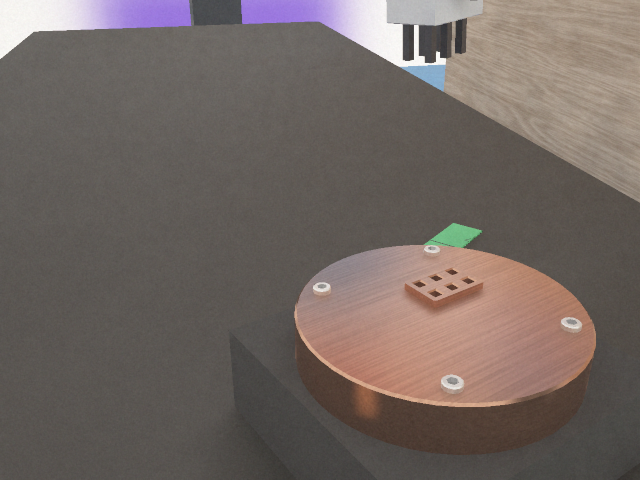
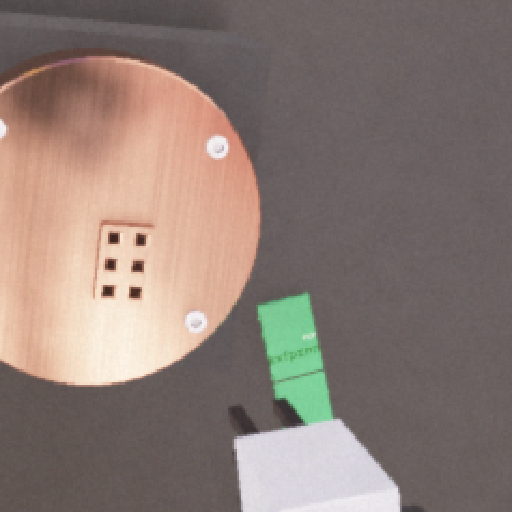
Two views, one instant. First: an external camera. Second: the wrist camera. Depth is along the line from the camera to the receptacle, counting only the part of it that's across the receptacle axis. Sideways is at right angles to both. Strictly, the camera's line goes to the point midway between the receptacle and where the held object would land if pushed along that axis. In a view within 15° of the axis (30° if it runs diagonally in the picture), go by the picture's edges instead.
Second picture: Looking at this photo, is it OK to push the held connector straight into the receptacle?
Not yet. Swing the held connector's rear end 3° left, pivoting on its leading end. Roll it 12° clockwise, as seen from its rear end. Shift the held connector 8.3 mm left and 3.2 mm away from the camera. Then push it straight in.
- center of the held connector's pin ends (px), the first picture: (434, 56)
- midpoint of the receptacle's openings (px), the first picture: (444, 281)
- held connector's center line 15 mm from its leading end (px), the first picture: (435, 4)
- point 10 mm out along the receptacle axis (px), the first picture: (446, 256)
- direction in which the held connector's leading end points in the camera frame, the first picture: [0.06, 0.90, 0.44]
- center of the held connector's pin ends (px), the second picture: (262, 453)
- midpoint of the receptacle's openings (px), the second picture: (125, 266)
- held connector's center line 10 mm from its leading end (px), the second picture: (291, 499)
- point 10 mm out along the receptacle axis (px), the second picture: (133, 284)
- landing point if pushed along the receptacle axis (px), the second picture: (146, 244)
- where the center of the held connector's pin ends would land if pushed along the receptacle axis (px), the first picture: (419, 281)
